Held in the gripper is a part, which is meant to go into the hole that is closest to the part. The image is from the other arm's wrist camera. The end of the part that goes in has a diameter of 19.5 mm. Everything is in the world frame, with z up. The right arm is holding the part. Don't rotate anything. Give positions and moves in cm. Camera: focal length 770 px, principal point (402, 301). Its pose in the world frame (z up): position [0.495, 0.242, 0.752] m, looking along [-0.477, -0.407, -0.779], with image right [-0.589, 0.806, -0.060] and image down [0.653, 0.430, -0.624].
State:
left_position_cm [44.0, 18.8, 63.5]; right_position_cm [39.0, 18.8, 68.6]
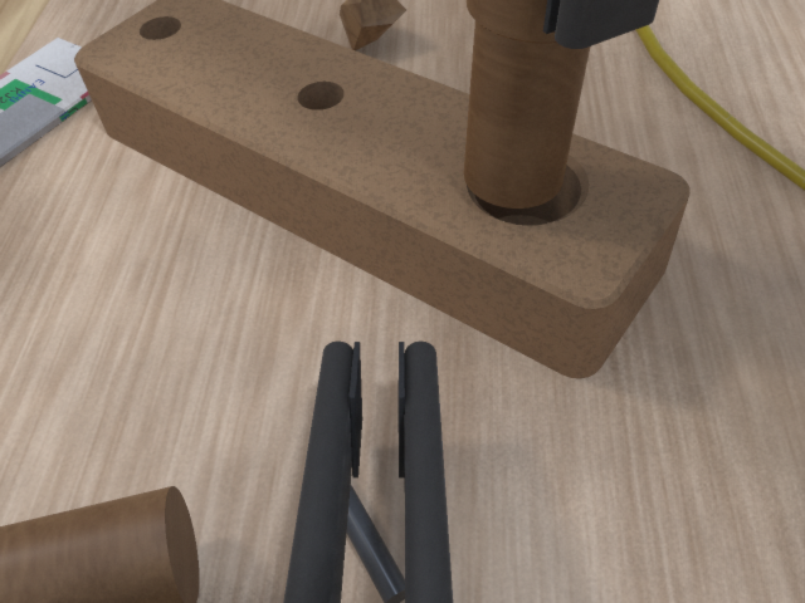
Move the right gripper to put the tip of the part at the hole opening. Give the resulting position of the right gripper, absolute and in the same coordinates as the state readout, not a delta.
[38.7, 18.9, 68.2]
